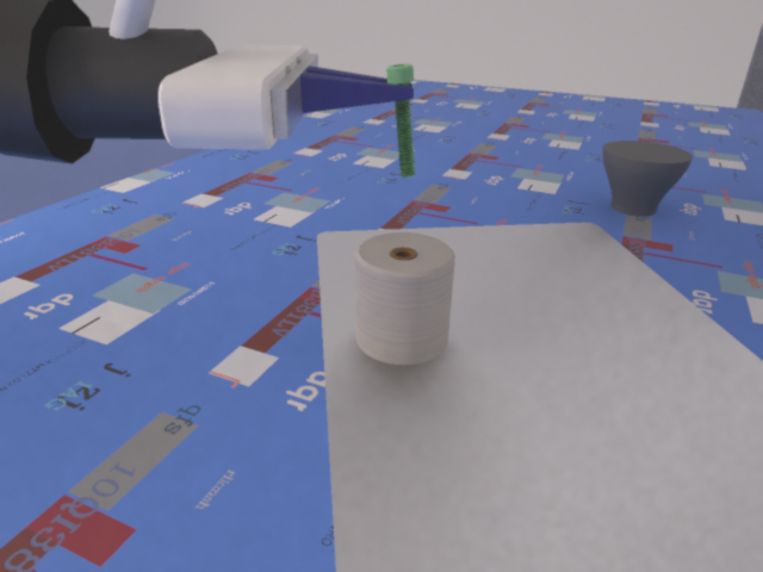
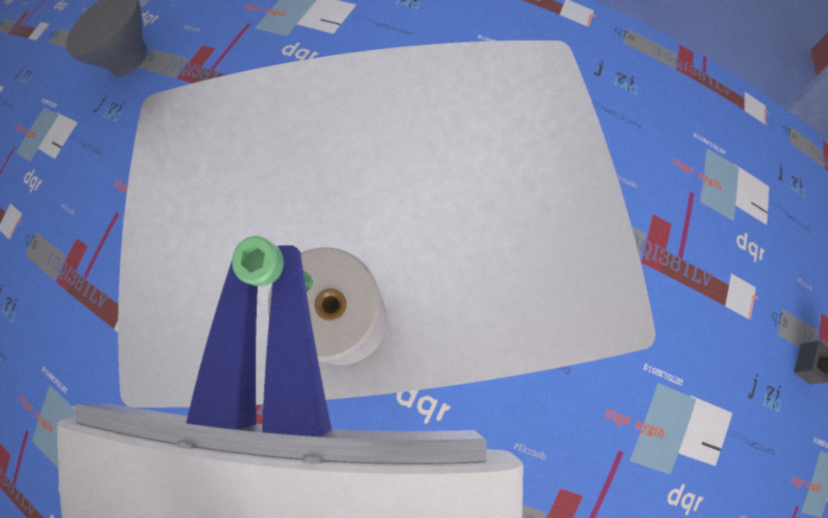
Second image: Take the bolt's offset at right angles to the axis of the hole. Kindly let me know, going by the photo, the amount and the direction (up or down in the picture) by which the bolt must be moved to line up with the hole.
Down, 0.7 mm

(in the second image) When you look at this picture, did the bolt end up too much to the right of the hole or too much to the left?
left

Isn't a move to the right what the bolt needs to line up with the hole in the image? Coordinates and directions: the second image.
Yes

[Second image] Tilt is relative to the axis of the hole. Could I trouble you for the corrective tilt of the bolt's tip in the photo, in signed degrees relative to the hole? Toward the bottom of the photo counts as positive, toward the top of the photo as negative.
+6°
